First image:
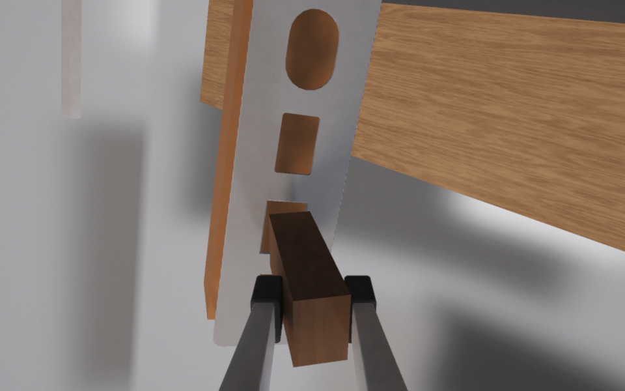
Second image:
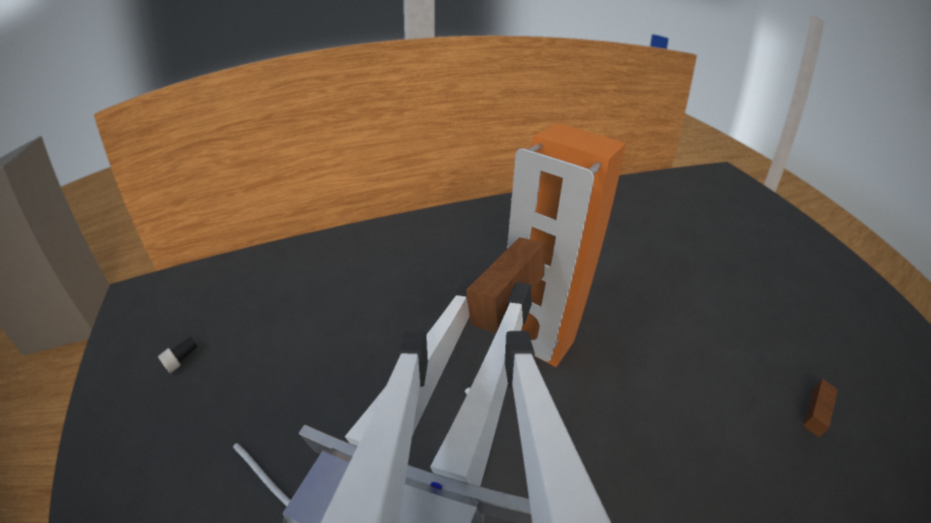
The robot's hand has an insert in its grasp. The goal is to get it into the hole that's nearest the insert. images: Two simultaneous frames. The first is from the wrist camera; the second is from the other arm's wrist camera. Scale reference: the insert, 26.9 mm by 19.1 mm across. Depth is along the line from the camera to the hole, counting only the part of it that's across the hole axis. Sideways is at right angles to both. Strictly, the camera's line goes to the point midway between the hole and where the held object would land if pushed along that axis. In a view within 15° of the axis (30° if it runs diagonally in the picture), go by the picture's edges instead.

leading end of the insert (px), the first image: (289, 238)
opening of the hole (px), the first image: (283, 228)
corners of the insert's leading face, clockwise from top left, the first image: (268, 214), (309, 211), (309, 261), (270, 265)
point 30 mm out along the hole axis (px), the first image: (298, 256)
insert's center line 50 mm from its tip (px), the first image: (311, 301)
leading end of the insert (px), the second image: (532, 256)
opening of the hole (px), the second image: (540, 247)
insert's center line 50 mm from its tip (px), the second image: (497, 296)
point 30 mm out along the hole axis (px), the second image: (519, 268)
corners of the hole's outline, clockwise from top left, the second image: (530, 226), (555, 236), (549, 267), (526, 257)
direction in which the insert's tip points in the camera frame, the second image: [0.54, -0.49, 0.68]
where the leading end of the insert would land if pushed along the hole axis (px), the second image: (540, 247)
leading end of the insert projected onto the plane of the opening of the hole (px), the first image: (283, 227)

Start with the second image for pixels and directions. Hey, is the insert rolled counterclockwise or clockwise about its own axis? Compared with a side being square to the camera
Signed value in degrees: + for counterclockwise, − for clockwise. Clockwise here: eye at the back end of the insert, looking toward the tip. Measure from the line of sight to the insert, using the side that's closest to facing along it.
35.3

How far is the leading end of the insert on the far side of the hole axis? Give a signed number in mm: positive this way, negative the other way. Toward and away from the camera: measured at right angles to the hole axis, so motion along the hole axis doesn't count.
0.3

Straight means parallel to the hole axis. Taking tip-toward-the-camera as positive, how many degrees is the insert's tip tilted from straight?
-3.6 degrees

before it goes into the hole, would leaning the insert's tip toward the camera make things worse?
no

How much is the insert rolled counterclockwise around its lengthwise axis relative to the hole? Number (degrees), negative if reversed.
9.8

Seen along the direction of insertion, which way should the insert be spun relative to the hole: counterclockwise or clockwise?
It should be spun clockwise.

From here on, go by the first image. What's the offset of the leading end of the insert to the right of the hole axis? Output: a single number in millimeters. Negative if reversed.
0.2
